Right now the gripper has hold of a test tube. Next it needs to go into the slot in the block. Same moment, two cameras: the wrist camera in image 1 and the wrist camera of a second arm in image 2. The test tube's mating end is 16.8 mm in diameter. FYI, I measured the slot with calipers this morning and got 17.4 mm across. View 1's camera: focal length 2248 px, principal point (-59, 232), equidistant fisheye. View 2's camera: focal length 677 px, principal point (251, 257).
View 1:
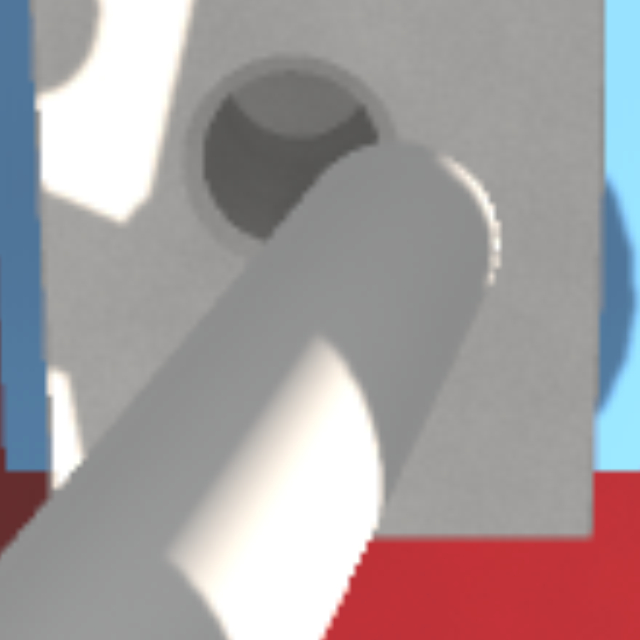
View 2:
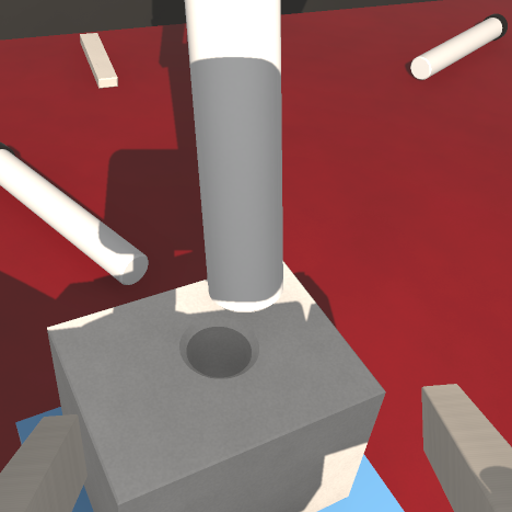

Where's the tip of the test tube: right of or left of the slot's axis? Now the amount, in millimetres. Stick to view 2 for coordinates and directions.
right, 5.2 mm

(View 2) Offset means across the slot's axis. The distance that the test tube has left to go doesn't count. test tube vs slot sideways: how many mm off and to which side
5.2 mm, right

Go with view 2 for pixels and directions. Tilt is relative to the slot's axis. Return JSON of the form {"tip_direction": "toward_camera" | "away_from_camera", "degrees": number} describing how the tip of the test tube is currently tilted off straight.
{"tip_direction": "toward_camera", "degrees": 9}

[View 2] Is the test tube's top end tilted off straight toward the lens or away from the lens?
Away from the lens, 9 degrees.

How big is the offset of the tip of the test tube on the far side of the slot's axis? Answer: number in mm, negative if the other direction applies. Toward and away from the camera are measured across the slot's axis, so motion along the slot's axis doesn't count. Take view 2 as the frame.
-8.1

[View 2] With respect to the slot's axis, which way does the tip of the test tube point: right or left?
right

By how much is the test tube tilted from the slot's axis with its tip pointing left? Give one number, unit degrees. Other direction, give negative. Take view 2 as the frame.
-7

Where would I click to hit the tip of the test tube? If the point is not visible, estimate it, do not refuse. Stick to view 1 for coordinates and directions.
(400, 237)

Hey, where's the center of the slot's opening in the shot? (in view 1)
(291, 163)

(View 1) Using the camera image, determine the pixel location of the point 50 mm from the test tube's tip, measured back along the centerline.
(260, 456)

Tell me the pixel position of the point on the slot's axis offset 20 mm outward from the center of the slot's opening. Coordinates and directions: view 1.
(287, 214)

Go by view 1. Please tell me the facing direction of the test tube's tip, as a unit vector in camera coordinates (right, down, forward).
[0.36, -0.27, 0.89]

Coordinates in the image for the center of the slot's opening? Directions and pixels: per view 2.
(219, 346)

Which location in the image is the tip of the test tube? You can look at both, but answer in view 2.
(246, 292)

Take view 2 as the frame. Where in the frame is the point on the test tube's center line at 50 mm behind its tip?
(235, 73)

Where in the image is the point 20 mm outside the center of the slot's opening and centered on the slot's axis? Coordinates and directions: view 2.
(223, 293)

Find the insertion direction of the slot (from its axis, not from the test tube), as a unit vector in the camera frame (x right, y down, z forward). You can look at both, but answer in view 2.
[-0.08, 0.73, 0.67]

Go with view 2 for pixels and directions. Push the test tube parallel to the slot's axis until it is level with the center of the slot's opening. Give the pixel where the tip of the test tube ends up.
(237, 373)

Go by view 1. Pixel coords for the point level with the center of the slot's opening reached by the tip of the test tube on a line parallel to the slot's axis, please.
(391, 159)

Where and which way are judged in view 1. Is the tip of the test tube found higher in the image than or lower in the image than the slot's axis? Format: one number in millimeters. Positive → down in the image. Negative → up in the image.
-0.8

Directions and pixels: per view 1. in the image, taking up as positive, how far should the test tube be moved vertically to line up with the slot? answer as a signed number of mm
-0.8 mm
